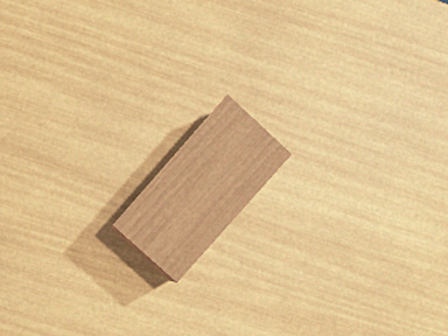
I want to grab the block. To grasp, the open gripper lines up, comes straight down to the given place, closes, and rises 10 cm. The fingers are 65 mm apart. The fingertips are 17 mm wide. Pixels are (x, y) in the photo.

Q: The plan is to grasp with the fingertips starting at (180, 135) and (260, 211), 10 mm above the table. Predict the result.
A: It's held firmly, and lifts cleanly.
